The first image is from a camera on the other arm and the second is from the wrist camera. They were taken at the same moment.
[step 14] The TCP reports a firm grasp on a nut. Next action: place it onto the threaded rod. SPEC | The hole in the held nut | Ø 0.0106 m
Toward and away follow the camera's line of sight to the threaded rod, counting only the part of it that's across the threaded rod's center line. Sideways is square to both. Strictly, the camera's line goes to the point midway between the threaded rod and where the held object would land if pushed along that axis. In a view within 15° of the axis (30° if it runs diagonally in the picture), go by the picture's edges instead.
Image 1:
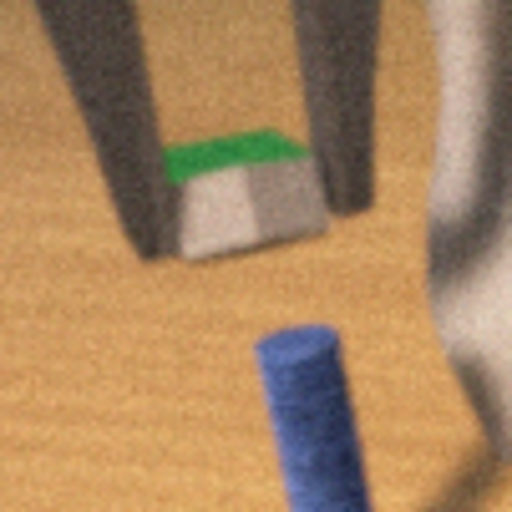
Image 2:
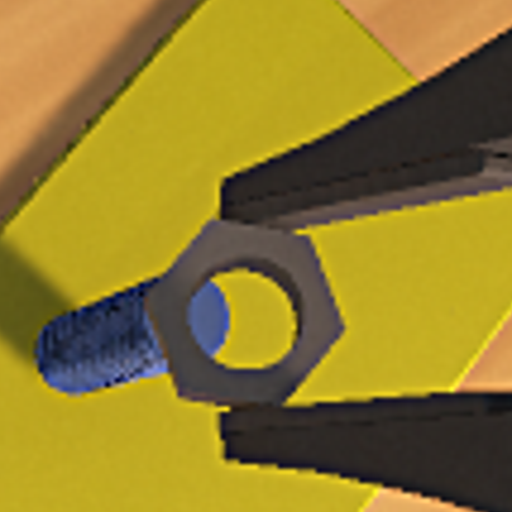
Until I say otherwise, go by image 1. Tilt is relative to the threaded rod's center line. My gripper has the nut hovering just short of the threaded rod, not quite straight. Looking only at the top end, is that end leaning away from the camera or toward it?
Away from the camera.
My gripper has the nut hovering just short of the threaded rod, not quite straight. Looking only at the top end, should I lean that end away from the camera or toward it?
Toward the camera.
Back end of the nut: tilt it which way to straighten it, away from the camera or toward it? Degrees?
Toward the camera, 19°
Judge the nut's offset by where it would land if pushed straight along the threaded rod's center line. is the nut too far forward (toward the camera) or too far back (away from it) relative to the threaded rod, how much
too far forward, 1.2 mm
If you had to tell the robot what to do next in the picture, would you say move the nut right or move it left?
I'd say move it right.
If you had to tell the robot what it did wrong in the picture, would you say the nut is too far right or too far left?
I'd say it's too far left.
